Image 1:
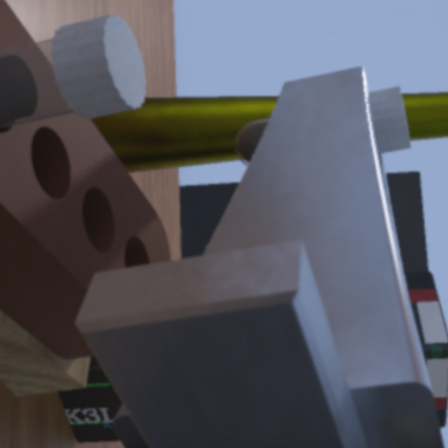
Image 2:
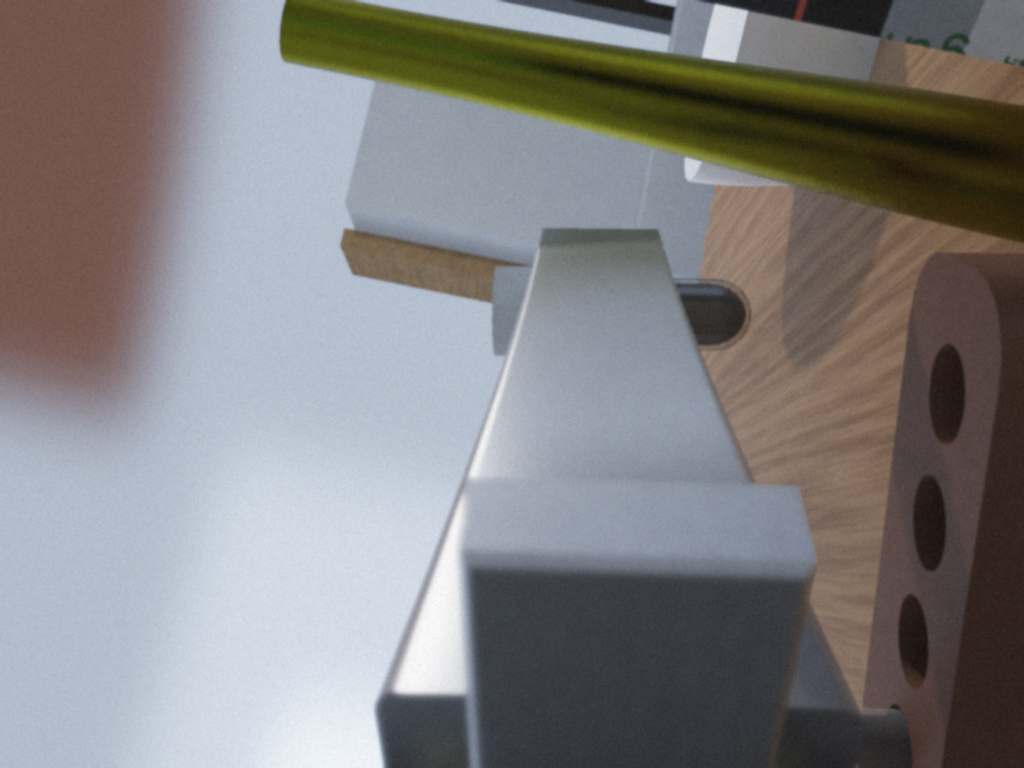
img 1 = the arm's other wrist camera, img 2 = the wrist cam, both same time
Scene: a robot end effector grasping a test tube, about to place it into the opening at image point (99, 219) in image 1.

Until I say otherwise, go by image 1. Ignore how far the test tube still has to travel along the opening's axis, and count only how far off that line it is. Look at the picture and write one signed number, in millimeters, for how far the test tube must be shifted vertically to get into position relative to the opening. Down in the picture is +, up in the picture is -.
+8.8 mm
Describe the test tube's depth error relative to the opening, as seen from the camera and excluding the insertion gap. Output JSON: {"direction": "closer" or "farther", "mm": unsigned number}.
{"direction": "farther", "mm": 33.3}
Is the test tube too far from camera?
Yes
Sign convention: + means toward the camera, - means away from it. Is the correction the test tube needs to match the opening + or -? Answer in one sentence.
The correction is +.
